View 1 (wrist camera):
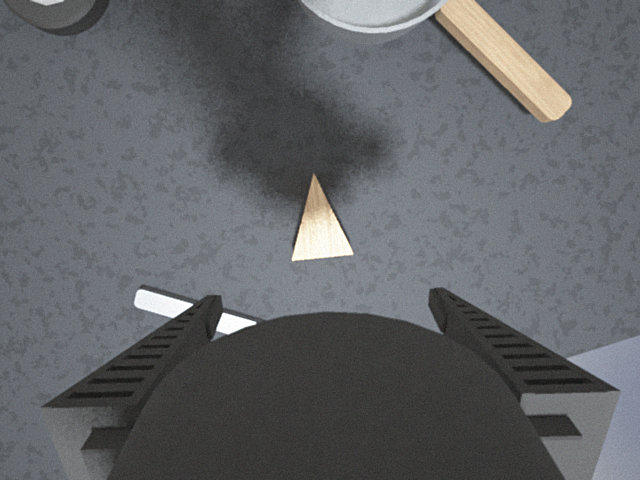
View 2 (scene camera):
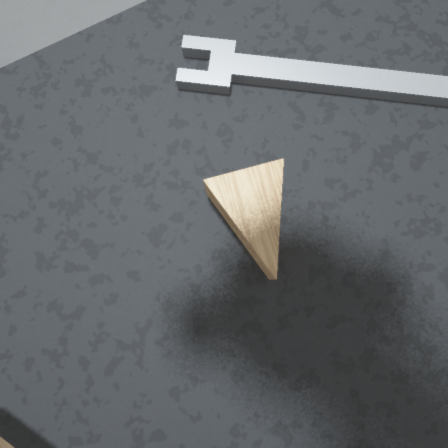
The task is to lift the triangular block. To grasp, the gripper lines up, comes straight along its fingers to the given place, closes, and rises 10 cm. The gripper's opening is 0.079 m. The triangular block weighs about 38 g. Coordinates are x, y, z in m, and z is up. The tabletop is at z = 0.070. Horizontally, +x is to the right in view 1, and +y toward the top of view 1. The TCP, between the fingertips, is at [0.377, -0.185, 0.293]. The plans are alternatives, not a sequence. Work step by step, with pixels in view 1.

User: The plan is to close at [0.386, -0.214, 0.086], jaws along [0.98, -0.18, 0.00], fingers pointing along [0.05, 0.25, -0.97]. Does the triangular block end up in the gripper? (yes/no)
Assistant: Open fingertips: [290, 259] and [376, 274]
Their height above the table: 0.016 m
Way in: clear.
The fingers overlap it by 0.004 m from their tips.
They only catch its edge, so the first finger pushes it aside.
Answer: no

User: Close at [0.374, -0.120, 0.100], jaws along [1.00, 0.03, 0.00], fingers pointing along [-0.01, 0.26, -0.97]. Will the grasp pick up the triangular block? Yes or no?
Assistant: Open fingertips: [273, 160] and [367, 157]
Their height above the table: 0.030 m
Way in: clear.
Between the pads: nothing. They close 0.007 m to the side of it.
Answer: No

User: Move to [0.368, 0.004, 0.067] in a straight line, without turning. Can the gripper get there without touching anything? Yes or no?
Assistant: Path of the gripper's tip: [325, 300] to [313, 18]
Height above the table: 0.223 m to -0.003 m
After 0.241 m, a finger hits the pan at [377, 31].
Answer: No

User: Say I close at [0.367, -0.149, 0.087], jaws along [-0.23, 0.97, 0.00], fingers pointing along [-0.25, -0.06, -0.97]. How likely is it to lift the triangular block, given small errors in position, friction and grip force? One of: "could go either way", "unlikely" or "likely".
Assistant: Open fingertips: [302, 149] and [322, 237]
Their height above the table: 0.017 m
Way in: a finger hits the triangular block at [332, 240].
Answer: unlikely

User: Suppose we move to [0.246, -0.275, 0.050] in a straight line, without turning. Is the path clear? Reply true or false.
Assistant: Path of the gripper's tip: [325, 300] to [194, 317]
Height above the table: 0.223 m to -0.020 m
After 0.254 m, a finger hits the wrench at [243, 319].
Answer: false
